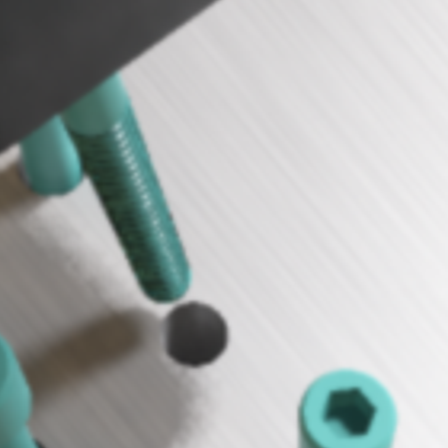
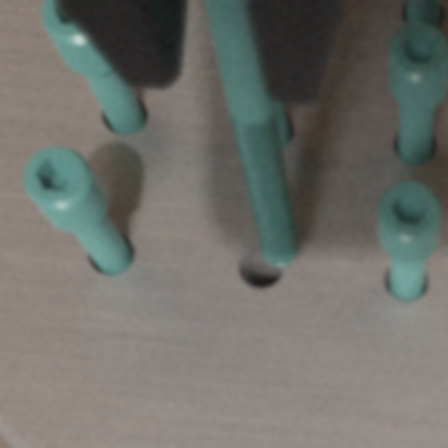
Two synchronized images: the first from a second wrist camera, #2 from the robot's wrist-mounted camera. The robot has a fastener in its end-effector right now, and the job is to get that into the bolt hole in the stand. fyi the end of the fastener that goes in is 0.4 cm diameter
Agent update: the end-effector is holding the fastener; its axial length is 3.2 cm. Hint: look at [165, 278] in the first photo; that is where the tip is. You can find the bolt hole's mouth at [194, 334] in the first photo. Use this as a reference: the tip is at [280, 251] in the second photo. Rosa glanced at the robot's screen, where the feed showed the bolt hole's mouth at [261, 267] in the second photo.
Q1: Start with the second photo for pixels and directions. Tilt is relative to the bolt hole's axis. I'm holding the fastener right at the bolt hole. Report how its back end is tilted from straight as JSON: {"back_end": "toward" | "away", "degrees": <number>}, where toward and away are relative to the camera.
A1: {"back_end": "away", "degrees": 8}
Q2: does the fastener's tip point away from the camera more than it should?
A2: no
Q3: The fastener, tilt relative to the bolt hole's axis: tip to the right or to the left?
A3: left
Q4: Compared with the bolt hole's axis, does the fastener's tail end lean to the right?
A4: yes
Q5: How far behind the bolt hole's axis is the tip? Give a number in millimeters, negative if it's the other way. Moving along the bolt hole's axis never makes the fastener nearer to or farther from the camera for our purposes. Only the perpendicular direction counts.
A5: -0.9
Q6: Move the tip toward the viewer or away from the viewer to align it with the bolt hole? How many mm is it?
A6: 0.9 mm away
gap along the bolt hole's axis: 3.2 mm
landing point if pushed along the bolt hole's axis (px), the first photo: [170, 307]
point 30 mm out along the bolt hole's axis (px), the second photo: [174, 13]
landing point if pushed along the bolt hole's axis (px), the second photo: [284, 268]
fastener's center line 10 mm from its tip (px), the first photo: [125, 182]
